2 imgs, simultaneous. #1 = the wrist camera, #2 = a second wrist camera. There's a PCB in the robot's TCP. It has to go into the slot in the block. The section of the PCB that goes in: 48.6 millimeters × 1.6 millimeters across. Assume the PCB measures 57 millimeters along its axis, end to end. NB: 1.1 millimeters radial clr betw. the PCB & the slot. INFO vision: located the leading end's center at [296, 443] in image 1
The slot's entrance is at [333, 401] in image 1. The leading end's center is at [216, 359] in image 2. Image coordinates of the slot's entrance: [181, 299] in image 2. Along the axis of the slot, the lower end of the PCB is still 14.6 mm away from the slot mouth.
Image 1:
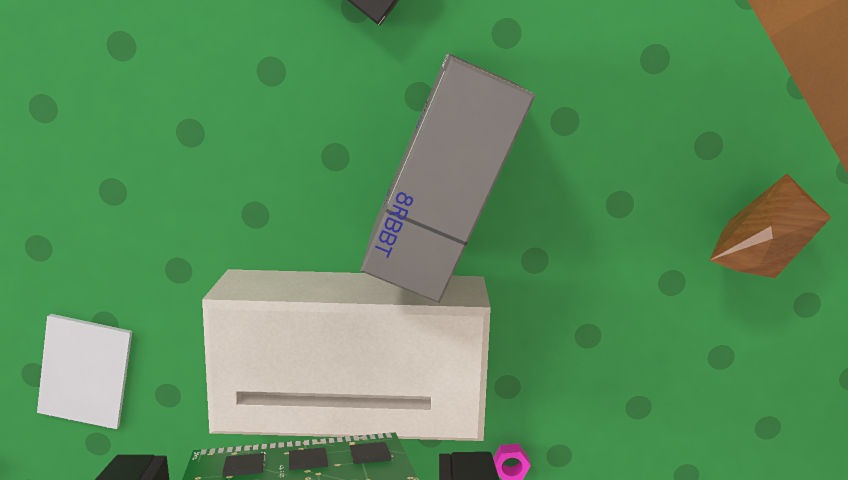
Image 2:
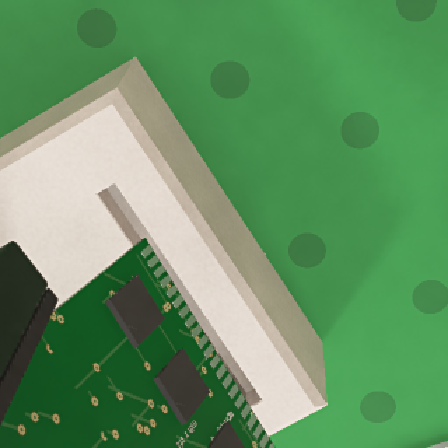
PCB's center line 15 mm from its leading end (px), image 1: [297, 464]
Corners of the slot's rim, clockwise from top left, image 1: [236, 391], [431, 397], [430, 410], [236, 404]
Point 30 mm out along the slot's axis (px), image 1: [316, 465]
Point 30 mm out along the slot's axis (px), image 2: [164, 384]
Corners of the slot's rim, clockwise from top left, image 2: [97, 193], [114, 183], [262, 400], [245, 409]
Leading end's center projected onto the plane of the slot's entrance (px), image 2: [221, 320]
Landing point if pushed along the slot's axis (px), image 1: [306, 414]

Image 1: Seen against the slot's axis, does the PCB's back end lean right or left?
Right

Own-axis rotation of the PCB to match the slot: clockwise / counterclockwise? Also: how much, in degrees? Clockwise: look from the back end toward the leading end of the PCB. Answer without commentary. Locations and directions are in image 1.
Clockwise, 2°

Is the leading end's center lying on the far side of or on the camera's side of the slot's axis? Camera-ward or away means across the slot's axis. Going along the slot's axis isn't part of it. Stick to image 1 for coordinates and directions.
Far side

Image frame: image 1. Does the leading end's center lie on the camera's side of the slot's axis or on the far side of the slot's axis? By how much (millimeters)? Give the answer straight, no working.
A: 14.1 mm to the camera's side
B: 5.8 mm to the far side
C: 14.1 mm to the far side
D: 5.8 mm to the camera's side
B

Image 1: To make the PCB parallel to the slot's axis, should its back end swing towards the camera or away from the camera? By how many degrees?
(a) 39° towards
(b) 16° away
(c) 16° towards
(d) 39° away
b

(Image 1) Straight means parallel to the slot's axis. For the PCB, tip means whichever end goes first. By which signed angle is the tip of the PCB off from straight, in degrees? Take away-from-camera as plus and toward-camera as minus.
+16°

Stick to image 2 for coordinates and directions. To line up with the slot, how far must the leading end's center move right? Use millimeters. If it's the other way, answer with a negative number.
-7.8

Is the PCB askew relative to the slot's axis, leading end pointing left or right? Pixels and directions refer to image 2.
Right

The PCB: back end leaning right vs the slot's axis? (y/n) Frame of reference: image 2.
No
